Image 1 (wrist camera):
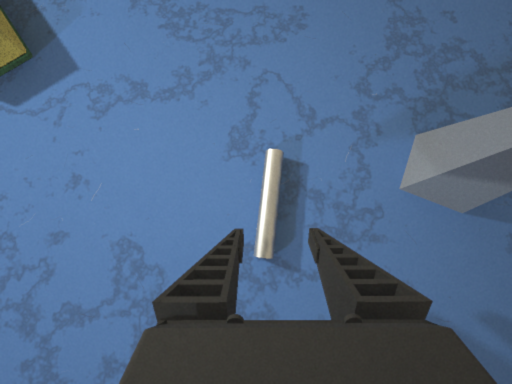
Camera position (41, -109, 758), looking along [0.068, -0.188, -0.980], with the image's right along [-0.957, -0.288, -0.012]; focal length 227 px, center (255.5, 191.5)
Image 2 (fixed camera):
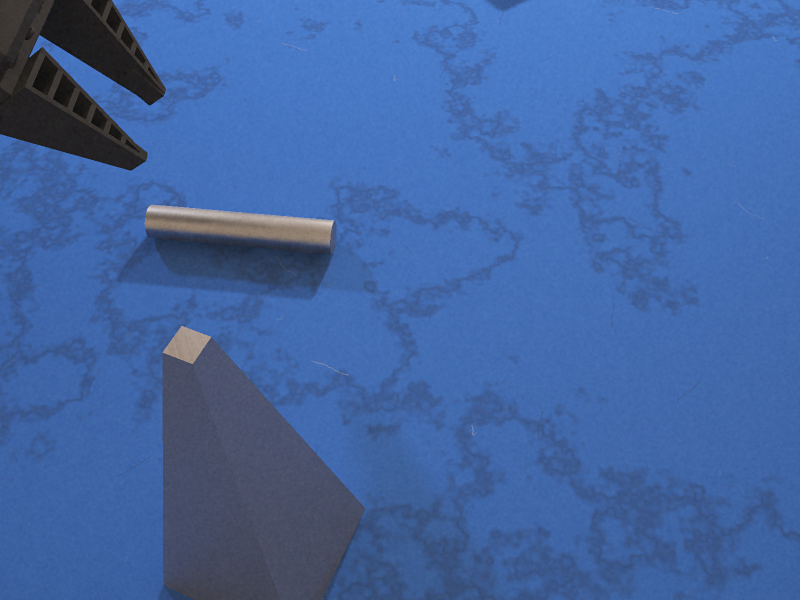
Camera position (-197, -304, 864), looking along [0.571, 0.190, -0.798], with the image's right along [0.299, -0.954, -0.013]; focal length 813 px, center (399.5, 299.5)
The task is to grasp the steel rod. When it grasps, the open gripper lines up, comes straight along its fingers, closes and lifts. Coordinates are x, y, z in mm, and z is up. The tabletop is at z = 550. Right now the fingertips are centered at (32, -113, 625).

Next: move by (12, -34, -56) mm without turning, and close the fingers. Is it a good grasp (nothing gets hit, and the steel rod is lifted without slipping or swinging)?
No

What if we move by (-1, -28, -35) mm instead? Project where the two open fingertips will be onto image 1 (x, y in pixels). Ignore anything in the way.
(258, 200) and (308, 199)

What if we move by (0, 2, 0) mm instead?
(242, 238) and (307, 238)

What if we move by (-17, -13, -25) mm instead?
(275, 224) and (329, 224)

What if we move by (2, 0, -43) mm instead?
(244, 235) and (293, 234)
